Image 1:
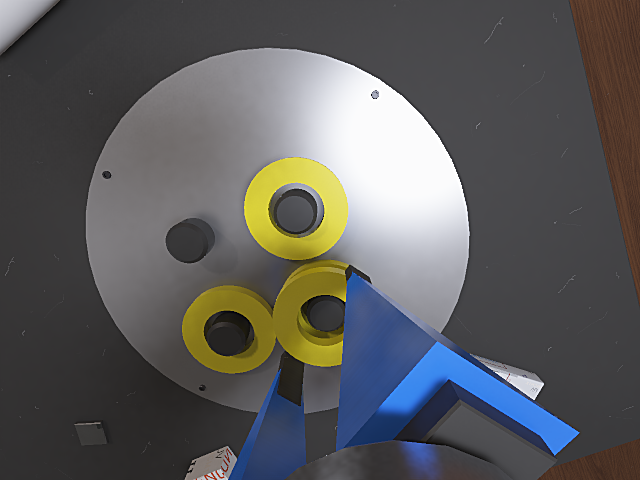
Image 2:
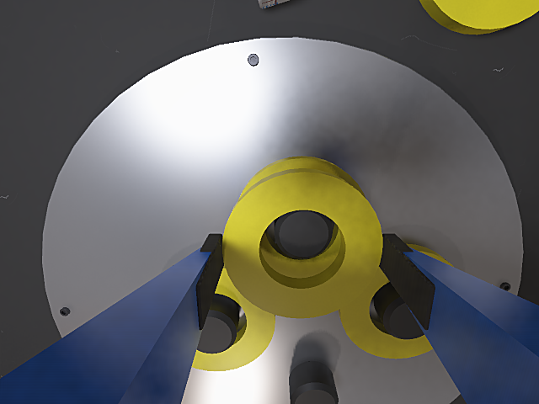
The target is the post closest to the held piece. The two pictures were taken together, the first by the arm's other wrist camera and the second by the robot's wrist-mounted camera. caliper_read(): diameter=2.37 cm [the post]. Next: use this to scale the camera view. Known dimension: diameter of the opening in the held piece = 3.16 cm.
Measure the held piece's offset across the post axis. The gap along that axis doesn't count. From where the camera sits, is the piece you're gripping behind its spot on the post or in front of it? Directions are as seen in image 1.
In front
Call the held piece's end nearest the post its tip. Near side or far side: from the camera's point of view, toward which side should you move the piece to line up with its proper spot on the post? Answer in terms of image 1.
Far side
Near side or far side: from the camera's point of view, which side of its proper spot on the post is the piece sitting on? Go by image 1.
Near side
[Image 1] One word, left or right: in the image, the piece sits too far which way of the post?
left
